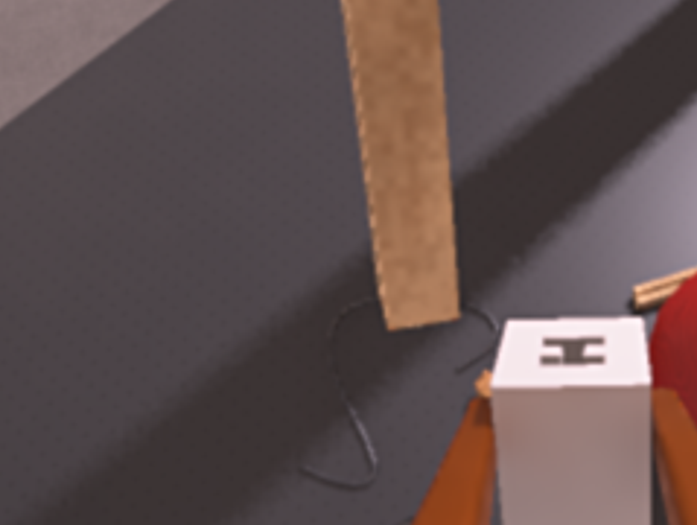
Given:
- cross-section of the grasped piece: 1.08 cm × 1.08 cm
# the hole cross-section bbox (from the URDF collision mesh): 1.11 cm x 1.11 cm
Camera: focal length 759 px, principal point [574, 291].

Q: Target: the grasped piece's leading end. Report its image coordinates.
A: [418, 307]
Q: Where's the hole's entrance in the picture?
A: [572, 349]
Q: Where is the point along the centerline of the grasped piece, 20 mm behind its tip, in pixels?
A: [407, 191]
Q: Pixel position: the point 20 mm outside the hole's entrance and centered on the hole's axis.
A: [567, 239]
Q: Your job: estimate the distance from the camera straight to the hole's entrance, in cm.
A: 13.2 cm
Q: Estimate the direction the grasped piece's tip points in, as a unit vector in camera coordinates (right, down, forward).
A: [-0.02, 0.86, 0.52]
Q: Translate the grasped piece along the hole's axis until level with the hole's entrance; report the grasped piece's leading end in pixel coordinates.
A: [426, 373]
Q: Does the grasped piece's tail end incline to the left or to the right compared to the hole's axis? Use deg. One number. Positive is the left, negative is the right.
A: -2
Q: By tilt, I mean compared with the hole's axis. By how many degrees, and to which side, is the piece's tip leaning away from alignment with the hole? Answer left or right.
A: 2 degrees, left
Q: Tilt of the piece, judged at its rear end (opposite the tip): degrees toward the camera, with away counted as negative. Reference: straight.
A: 9°
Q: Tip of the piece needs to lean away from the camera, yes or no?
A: No
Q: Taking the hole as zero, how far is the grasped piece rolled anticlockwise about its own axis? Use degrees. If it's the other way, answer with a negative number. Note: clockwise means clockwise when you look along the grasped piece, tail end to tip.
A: +21
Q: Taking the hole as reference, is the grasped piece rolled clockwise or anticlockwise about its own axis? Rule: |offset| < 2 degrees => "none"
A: anticlockwise
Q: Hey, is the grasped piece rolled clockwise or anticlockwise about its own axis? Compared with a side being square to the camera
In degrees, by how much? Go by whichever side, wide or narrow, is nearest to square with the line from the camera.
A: anticlockwise, 6 degrees
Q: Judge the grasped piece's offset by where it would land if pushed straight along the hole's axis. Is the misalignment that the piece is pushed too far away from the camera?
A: No
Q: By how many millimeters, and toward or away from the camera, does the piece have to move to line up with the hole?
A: 3.8 mm away from the camera.
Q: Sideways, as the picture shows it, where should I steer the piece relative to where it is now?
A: Further right
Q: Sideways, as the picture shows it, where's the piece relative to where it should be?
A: Too far left
